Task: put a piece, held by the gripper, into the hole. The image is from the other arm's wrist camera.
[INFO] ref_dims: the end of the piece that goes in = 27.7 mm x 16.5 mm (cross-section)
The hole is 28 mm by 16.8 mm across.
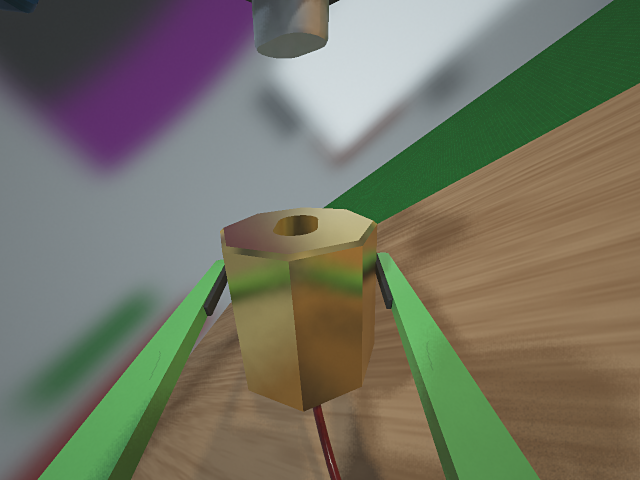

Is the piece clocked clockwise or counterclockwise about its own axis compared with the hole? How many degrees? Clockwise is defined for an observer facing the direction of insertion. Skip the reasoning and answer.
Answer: Counterclockwise, 43 degrees
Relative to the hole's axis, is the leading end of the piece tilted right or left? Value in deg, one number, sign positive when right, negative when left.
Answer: -3
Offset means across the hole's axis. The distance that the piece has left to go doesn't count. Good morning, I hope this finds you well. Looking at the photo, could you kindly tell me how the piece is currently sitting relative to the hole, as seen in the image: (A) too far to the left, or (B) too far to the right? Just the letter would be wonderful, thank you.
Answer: B
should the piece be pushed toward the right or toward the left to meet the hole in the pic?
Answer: toward the left
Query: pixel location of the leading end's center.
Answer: (290, 47)
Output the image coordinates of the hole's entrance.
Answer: (296, 224)
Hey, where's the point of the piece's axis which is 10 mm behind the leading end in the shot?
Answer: (289, 8)
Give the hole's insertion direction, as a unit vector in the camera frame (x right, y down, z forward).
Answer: [0.05, 0.94, 0.32]
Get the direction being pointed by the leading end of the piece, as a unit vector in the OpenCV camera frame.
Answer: [-0.01, 0.94, 0.34]
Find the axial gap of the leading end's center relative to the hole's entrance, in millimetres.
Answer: 59.0 mm
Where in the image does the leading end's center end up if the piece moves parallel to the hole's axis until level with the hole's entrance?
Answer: (303, 223)
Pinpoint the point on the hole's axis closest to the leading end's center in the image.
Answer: (282, 47)
